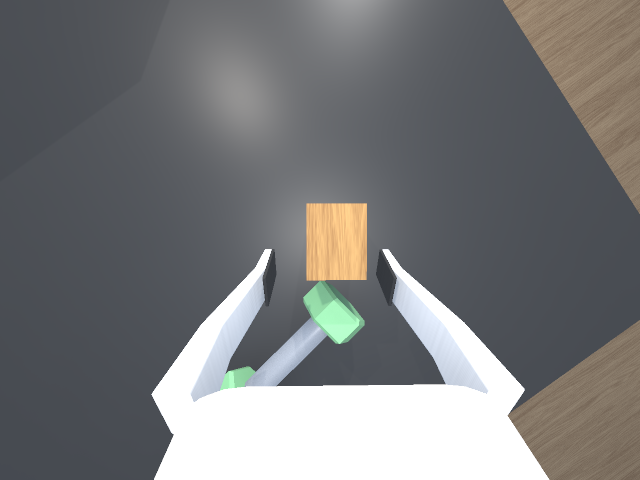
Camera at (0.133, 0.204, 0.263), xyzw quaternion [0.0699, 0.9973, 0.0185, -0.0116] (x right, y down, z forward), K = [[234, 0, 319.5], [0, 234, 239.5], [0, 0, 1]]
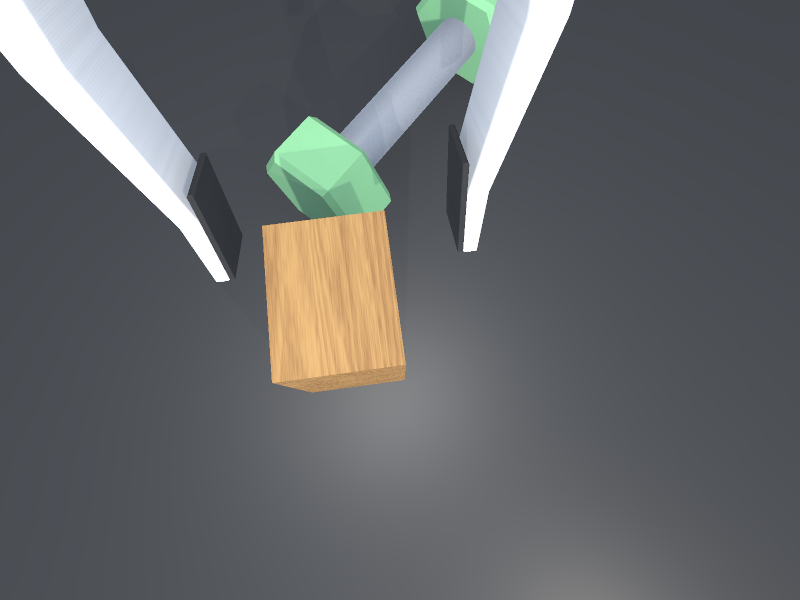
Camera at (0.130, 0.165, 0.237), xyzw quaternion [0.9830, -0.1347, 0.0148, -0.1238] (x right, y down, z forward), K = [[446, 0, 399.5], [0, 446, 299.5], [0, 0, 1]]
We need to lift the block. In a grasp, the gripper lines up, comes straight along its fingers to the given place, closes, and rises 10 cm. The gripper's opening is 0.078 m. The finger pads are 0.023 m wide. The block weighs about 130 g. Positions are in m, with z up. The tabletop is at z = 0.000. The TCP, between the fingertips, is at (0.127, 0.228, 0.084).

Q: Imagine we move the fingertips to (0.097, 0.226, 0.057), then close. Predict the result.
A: A finger hits the block on the way in.

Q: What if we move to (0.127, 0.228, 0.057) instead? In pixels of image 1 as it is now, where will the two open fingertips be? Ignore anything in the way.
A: (280, 257) and (369, 258)

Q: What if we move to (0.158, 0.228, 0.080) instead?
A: (236, 266) and (336, 267)

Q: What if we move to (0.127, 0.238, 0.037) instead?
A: (285, 265) and (365, 265)

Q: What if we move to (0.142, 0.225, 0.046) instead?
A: (264, 255) and (349, 256)
